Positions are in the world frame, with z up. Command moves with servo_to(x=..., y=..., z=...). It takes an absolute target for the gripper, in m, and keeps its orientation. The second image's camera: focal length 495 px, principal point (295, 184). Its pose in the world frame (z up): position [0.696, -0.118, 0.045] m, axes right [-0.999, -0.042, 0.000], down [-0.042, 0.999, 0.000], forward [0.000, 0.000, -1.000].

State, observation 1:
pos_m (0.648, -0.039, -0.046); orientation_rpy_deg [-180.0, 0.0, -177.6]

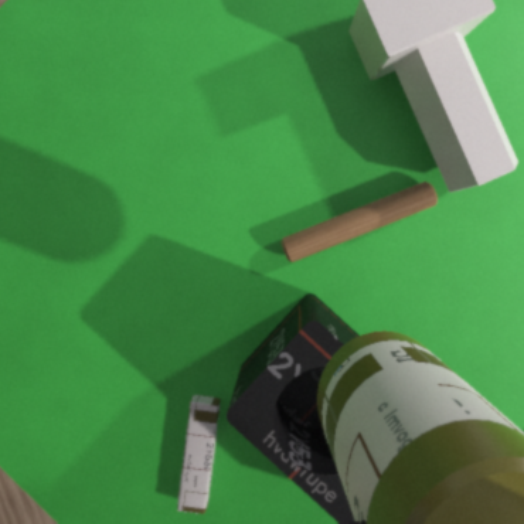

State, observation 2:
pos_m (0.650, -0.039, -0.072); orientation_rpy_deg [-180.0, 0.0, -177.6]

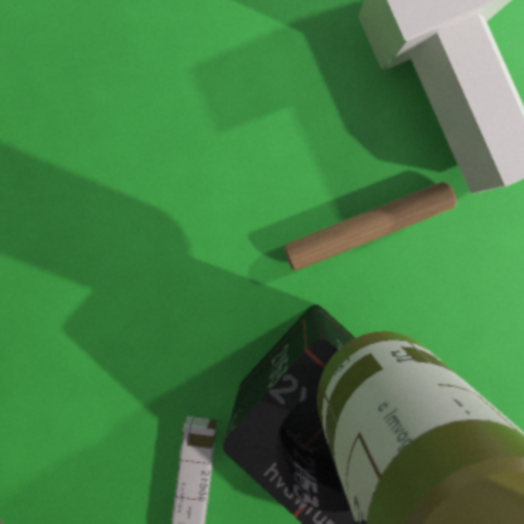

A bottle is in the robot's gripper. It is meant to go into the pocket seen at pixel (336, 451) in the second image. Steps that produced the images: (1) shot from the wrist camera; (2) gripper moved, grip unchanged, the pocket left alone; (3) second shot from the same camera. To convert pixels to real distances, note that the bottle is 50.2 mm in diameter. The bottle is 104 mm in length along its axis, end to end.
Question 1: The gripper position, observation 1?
(0.648, -0.039, -0.046)
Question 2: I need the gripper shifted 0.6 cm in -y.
servo_to(x=0.650, y=-0.045, z=-0.072)
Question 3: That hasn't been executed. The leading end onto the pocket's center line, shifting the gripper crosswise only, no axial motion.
servo_to(x=0.665, y=-0.007, z=-0.072)
